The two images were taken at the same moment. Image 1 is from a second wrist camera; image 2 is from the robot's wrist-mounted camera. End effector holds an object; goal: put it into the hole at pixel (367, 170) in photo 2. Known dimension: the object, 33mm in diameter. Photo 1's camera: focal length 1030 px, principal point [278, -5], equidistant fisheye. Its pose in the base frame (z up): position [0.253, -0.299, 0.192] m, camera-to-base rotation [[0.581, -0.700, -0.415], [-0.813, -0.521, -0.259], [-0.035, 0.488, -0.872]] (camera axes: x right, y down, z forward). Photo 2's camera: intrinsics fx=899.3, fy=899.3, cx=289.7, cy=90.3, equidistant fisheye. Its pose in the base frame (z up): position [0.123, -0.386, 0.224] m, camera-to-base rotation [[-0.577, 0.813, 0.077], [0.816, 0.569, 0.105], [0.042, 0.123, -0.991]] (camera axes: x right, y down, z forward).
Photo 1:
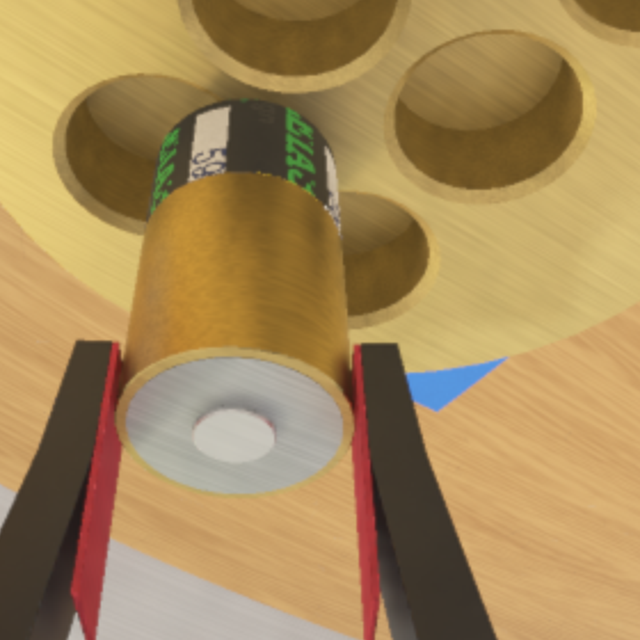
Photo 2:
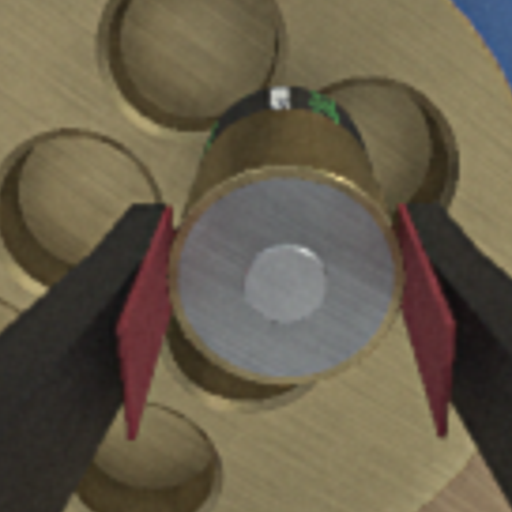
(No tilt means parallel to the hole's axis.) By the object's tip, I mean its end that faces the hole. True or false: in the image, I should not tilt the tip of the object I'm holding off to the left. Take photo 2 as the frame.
False

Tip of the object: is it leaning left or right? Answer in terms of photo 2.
Right.

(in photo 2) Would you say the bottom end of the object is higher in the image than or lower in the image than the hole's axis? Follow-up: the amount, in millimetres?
higher, 1.4 mm

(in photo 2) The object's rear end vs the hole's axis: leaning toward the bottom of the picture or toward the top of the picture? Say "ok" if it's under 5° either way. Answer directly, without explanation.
ok

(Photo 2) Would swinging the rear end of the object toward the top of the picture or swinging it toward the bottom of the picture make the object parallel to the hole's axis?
up
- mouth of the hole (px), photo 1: [154, 161]
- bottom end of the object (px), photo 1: [245, 174]
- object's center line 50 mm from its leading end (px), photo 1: [236, 373]
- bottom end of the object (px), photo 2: [285, 165]
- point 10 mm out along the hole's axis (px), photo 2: [373, 181]
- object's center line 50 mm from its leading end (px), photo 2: [285, 253]
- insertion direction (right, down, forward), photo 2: [-0.04, -0.12, 0.99]
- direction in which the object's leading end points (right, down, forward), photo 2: [-0.01, -0.18, 0.98]
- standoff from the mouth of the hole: 1.2 mm
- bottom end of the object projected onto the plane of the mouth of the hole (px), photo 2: [285, 164]
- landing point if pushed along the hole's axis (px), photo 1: [246, 170]
